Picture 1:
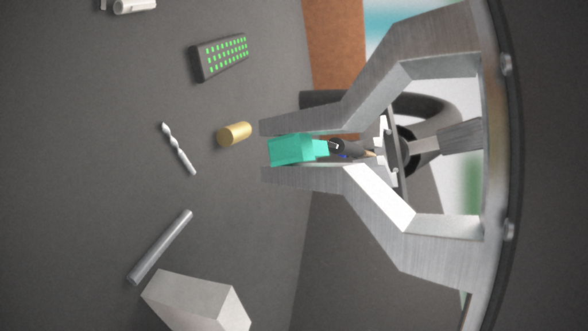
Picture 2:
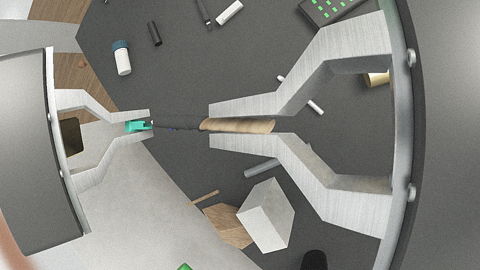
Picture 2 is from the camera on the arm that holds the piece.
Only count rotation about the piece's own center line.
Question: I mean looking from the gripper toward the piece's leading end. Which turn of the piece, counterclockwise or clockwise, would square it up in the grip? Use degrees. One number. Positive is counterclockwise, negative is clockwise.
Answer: -30
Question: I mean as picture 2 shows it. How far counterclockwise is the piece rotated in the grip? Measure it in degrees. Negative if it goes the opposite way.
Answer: 30
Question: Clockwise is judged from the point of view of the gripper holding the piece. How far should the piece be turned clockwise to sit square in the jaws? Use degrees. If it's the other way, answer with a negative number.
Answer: 30
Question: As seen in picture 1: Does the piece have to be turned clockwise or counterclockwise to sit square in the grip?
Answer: counterclockwise
